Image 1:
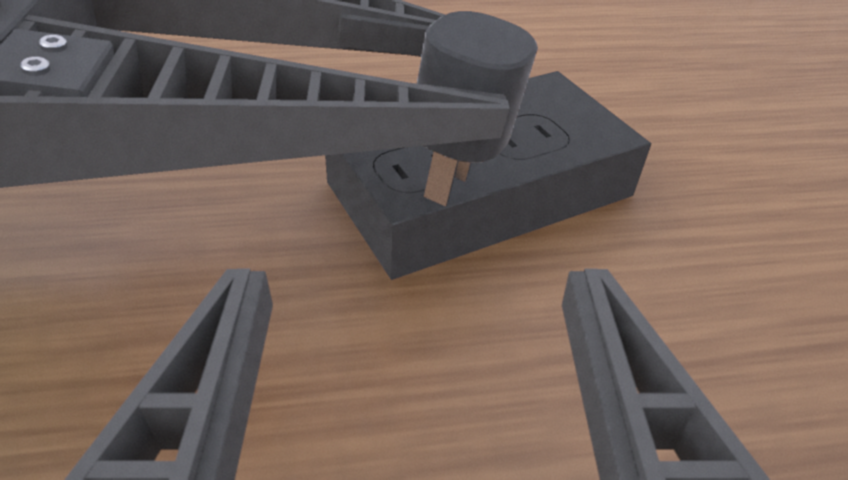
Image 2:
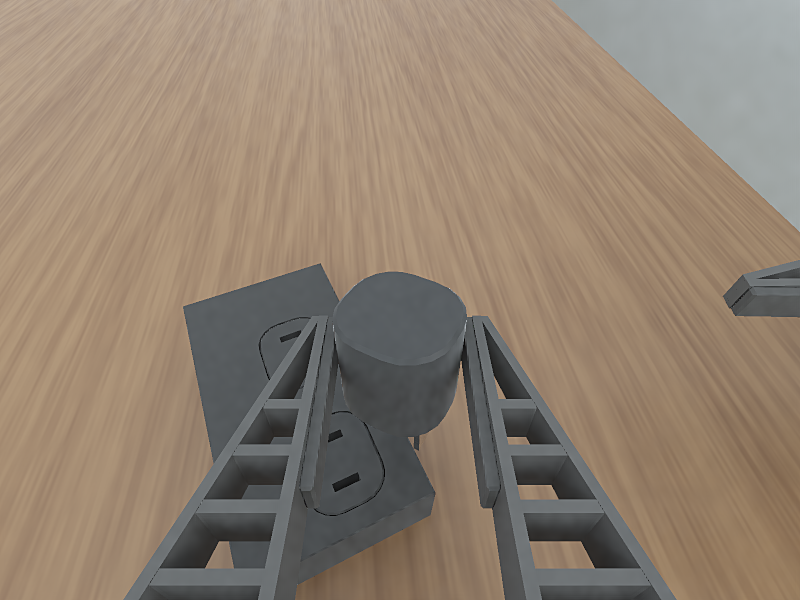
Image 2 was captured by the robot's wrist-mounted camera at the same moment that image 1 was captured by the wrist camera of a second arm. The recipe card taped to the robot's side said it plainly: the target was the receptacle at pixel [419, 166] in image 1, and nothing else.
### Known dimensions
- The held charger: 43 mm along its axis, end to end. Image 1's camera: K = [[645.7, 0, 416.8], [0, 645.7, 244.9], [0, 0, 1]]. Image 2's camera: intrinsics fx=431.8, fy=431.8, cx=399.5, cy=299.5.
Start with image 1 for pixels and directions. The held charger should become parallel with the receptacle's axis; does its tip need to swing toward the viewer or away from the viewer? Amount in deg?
1 deg away
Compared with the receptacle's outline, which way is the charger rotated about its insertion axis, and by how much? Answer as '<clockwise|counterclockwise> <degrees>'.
counterclockwise 36
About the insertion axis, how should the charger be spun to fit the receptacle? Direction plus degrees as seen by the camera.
CW 36°
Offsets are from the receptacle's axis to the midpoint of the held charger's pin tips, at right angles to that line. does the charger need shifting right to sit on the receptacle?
no
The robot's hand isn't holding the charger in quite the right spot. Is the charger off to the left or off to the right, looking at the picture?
It's off to the right.
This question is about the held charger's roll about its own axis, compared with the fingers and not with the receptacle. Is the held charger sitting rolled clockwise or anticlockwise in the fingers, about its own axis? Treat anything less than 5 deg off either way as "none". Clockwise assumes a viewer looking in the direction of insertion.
Clockwise
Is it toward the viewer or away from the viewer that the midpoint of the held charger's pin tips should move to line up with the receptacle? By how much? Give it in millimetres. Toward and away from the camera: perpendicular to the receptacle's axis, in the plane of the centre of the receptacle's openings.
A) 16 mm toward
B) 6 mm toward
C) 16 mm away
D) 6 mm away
C
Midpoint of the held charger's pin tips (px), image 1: [445, 188]
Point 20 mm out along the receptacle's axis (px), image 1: [423, 105]
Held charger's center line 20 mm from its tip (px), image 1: [461, 125]
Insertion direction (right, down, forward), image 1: [-0.04, 0.72, 0.70]
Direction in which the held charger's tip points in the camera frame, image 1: [-0.16, 0.72, 0.68]
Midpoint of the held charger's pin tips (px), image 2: [400, 429]
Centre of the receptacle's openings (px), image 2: [337, 459]
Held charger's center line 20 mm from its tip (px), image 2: [400, 383]
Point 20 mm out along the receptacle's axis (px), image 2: [328, 427]
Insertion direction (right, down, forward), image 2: [-0.01, 0.64, 0.76]
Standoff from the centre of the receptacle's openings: 5 mm
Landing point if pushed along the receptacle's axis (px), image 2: [399, 436]
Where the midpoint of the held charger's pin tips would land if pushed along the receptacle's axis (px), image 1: [444, 202]
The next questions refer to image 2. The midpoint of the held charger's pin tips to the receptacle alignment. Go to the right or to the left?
Left
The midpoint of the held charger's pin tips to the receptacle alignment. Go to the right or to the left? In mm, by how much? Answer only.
17 mm left
